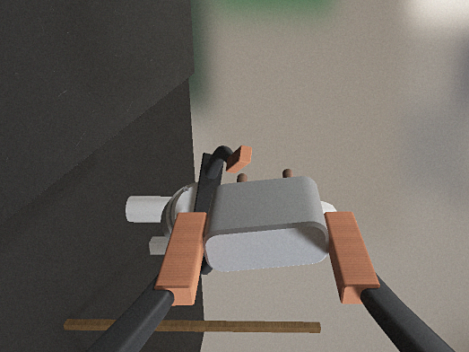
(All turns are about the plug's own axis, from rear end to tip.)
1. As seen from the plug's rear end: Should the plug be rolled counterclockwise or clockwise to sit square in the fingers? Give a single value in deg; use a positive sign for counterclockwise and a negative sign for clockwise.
-7
